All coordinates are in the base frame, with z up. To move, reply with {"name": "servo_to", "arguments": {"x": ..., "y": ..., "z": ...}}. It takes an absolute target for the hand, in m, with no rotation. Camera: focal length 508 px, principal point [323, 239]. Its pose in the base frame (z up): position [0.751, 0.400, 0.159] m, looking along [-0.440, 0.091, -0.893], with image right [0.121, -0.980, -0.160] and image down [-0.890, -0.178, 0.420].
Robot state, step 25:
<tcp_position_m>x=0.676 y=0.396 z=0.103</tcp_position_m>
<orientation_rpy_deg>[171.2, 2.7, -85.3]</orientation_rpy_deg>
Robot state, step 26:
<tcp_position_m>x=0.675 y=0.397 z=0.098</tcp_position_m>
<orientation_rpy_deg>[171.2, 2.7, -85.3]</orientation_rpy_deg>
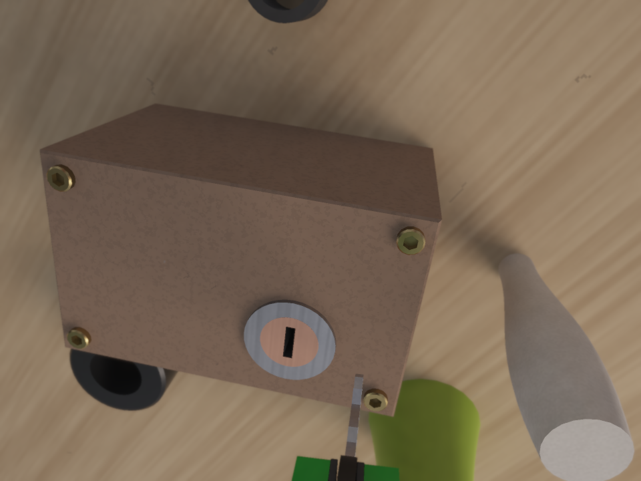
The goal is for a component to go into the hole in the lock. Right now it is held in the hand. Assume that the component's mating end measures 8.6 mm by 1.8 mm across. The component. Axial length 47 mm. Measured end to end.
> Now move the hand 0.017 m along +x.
{"name": "servo_to", "arguments": {"x": 0.692, "y": 0.397, "z": 0.098}}

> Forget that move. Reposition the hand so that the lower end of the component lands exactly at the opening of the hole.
{"name": "servo_to", "arguments": {"x": 0.676, "y": 0.415, "z": 0.091}}
